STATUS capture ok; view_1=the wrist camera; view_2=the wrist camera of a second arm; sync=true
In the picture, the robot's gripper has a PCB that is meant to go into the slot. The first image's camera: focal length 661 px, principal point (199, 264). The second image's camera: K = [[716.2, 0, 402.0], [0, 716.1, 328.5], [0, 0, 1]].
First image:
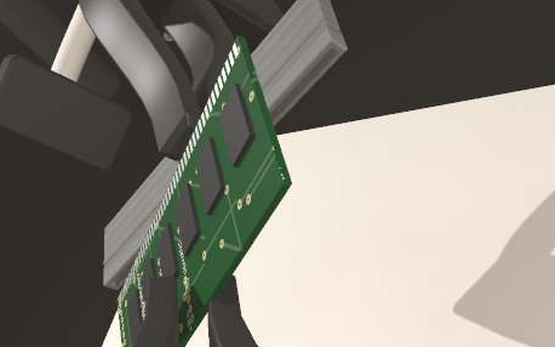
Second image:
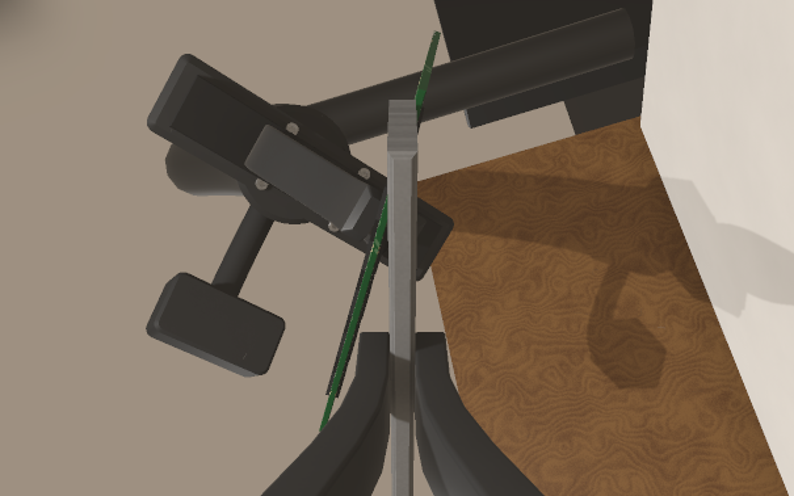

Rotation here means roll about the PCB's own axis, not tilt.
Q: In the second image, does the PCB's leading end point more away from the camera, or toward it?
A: toward

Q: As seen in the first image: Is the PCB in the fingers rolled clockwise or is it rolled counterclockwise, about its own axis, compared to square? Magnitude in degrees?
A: clockwise, 20.5°
